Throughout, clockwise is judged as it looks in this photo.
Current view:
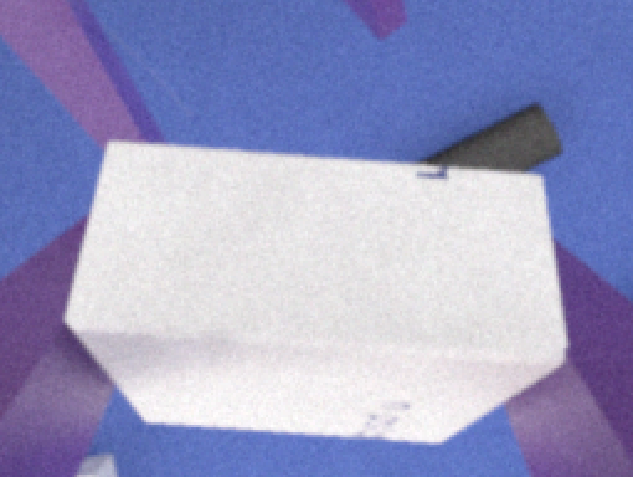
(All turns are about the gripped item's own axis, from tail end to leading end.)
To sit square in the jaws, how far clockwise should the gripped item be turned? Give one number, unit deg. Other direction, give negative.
-4
